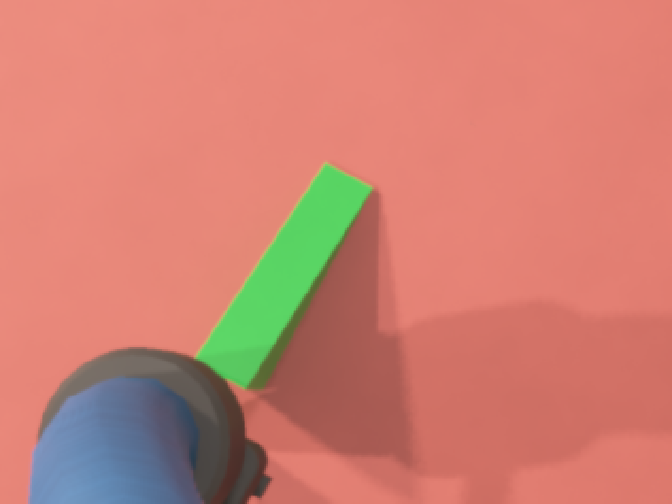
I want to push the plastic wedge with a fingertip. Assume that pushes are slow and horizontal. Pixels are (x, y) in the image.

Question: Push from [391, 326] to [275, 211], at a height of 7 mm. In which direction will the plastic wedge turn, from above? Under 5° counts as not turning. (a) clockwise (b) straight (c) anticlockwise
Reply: c
